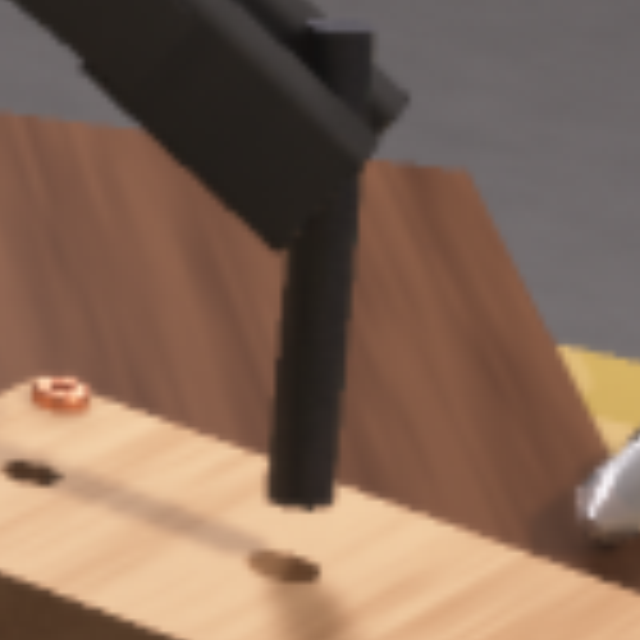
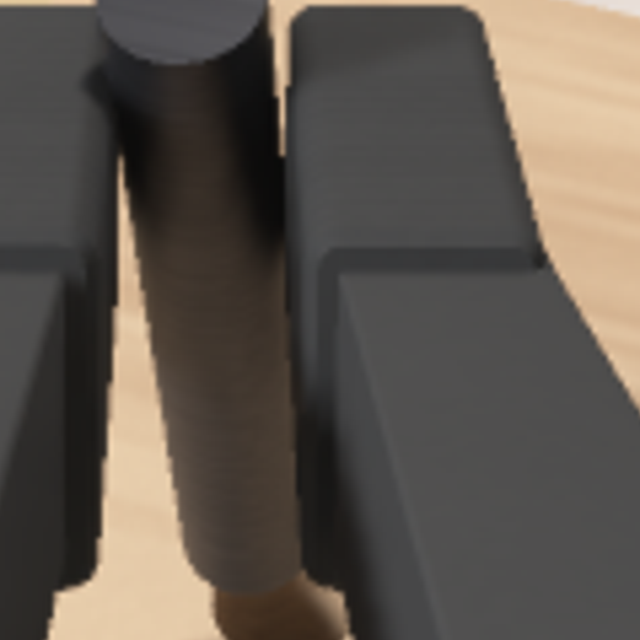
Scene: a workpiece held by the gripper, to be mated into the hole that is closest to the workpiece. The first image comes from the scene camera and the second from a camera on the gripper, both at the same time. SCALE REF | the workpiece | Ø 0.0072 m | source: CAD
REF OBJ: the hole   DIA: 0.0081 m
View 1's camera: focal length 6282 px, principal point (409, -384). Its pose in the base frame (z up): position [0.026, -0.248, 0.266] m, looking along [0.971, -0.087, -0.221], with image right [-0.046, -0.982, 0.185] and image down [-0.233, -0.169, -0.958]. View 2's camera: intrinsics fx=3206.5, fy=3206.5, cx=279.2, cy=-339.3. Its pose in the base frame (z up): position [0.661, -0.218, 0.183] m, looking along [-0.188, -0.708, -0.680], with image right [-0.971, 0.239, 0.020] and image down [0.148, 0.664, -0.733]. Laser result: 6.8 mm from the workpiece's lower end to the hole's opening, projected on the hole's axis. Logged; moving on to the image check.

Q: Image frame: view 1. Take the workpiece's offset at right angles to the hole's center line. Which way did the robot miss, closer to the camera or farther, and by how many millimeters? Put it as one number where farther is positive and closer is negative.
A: +2 mm
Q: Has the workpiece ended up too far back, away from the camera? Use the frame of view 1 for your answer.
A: Yes
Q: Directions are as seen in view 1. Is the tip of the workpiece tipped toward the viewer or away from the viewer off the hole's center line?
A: toward
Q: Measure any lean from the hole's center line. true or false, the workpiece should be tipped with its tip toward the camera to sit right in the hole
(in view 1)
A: false
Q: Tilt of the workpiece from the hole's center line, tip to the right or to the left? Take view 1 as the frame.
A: right
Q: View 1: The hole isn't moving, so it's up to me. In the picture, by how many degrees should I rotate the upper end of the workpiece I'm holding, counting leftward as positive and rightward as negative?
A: -6°
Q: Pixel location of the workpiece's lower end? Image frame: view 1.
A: (299, 500)
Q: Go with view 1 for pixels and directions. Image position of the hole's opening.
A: (283, 567)
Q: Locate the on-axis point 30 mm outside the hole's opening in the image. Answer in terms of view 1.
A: (335, 296)
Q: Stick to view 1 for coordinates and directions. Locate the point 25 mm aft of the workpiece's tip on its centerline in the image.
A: (319, 265)
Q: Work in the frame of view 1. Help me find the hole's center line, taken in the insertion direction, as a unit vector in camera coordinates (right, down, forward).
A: [-0.18, 0.96, 0.22]
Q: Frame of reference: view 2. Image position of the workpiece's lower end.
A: (248, 531)
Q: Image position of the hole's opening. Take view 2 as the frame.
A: (284, 600)
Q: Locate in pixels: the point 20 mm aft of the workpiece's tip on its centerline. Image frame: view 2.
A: (225, 348)
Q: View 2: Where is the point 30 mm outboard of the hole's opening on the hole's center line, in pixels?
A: (297, 269)
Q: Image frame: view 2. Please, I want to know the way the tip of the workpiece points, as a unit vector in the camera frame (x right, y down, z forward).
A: [0.05, 0.65, 0.76]
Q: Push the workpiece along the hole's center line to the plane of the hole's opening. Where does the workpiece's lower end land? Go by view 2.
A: (247, 598)
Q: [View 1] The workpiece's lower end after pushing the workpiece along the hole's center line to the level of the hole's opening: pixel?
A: (287, 560)
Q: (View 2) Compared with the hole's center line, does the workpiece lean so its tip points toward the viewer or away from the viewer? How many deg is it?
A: 7 degrees away
